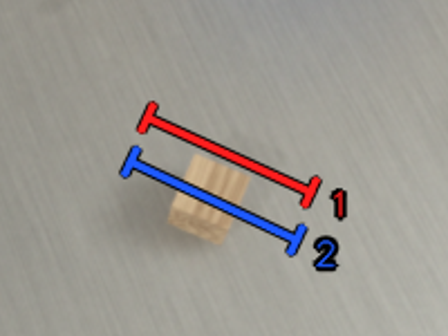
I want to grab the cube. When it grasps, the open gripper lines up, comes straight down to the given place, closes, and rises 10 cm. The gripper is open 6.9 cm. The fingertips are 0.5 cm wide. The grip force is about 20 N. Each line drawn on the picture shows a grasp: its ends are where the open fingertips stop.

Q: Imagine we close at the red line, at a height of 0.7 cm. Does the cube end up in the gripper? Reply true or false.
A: false
